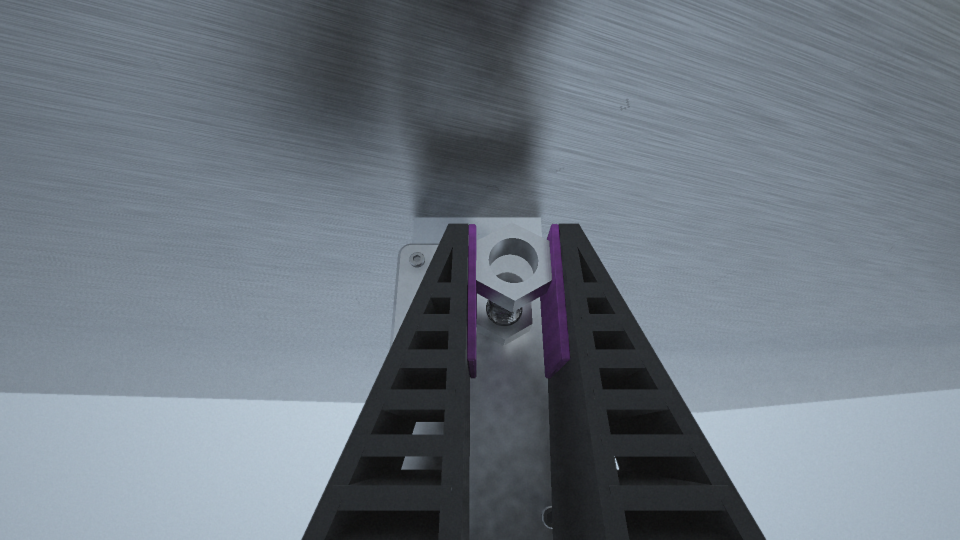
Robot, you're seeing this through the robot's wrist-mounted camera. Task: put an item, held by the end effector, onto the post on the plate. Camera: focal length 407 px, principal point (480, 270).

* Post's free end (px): (507, 288)
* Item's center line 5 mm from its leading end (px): (512, 264)
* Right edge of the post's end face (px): (526, 292)
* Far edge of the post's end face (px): (510, 272)
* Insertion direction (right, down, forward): [0.00, 0.40, 0.92]
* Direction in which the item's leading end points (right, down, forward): [0.00, 0.40, 0.92]
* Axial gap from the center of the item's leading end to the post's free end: 7 mm
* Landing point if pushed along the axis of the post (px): (508, 289)
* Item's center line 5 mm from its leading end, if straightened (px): (512, 264)
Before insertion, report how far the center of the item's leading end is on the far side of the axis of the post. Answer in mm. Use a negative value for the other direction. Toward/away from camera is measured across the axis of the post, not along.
0
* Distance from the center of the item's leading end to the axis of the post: 0 mm
